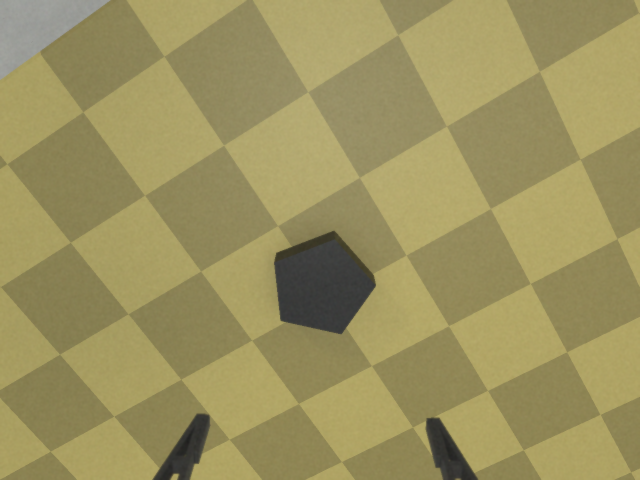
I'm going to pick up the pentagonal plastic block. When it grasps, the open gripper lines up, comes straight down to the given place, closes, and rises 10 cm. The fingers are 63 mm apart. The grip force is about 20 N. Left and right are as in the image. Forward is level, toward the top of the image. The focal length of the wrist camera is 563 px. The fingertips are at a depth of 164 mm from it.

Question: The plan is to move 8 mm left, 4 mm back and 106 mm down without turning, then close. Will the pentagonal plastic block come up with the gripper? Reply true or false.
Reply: false

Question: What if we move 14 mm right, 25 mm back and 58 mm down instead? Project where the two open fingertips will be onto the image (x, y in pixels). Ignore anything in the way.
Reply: (275, 379) and (431, 382)

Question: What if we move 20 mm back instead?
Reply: (214, 473) and (421, 476)

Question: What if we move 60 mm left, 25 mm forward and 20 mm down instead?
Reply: (23, 311) and (225, 315)

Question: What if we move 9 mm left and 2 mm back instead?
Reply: (179, 425) and (393, 429)
